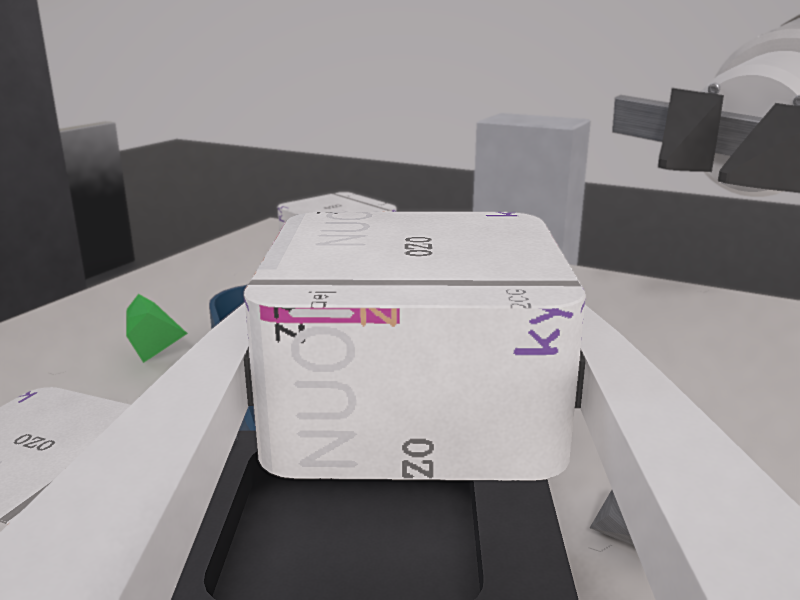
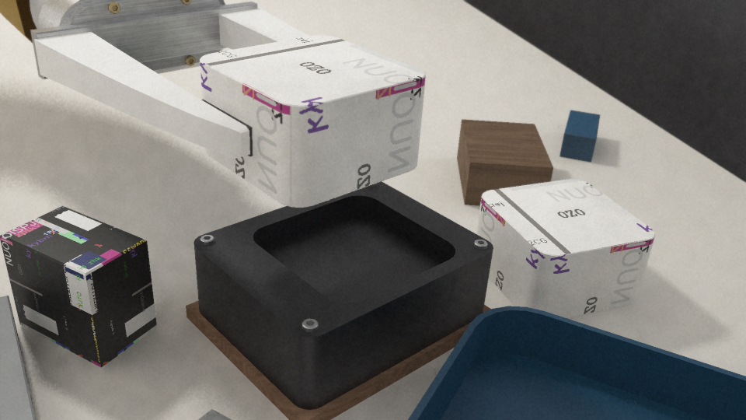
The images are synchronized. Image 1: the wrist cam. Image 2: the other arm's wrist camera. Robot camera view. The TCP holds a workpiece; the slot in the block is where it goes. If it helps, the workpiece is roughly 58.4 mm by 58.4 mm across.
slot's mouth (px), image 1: (352,512)
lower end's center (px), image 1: (413,399)
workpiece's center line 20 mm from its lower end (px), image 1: (414,314)
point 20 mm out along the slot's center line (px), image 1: (350,443)
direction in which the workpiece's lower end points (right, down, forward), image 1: [0.00, 0.93, 0.37]
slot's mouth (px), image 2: (354,242)
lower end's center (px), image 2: (311,157)
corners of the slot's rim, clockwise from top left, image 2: (243,233), (362,191), (465,251), (342,310)
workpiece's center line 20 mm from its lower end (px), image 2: (312,104)
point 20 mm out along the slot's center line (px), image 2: (356,197)
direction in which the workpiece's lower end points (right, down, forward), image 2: [-0.06, 0.87, 0.48]
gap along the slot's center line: 37 mm
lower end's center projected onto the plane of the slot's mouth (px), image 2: (310,245)
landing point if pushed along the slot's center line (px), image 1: (412,537)
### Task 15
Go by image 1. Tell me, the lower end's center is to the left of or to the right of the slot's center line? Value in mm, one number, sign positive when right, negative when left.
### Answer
14
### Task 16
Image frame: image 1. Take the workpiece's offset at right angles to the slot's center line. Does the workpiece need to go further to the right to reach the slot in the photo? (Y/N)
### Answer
N
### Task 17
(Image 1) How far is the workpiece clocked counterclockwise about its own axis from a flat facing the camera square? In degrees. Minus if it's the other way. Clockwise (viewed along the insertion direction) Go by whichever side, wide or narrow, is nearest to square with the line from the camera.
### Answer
0.0
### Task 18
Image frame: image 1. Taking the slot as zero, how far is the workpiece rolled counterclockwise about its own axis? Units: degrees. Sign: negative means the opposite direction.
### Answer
0.7
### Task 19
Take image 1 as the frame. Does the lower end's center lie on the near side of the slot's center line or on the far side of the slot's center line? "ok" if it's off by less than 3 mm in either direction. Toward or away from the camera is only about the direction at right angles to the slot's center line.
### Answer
near side
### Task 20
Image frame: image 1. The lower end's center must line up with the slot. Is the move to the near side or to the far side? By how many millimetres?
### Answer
far side, 9 mm
